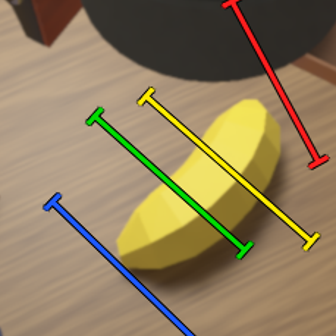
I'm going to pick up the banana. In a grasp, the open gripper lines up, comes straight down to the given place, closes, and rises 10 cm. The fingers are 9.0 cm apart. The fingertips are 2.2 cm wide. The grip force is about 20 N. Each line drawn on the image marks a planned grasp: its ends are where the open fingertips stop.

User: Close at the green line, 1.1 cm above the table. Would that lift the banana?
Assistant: Yes.
